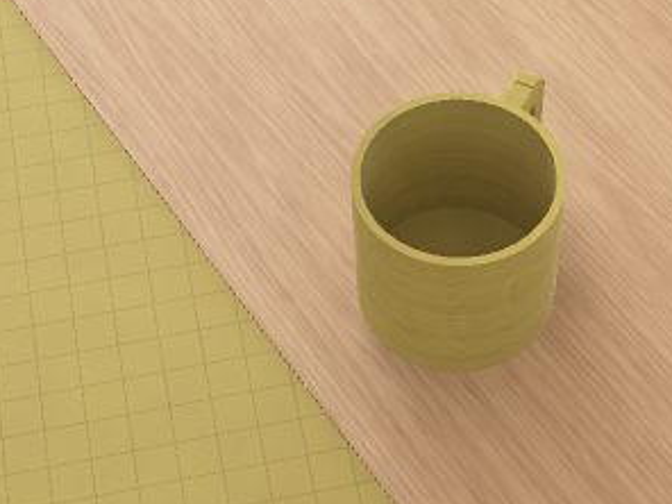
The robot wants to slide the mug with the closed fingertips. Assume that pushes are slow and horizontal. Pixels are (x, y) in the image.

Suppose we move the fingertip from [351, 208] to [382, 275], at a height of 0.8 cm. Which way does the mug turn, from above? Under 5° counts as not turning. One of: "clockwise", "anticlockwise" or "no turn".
anticlockwise
